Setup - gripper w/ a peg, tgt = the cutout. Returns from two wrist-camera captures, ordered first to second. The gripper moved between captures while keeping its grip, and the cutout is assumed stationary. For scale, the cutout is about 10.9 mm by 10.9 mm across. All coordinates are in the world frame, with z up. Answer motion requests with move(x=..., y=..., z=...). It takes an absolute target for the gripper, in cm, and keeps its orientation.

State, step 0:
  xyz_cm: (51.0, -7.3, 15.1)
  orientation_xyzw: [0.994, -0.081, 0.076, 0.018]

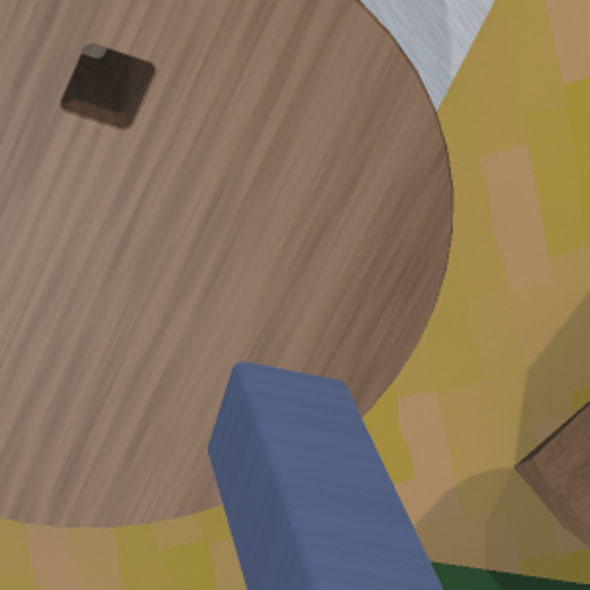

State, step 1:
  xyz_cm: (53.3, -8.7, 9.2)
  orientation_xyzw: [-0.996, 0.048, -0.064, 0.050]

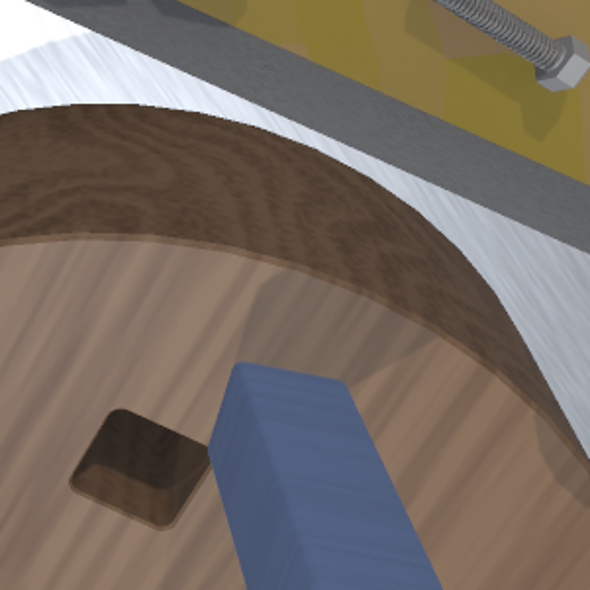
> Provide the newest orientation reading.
[-0.996, 0.048, -0.064, 0.050]
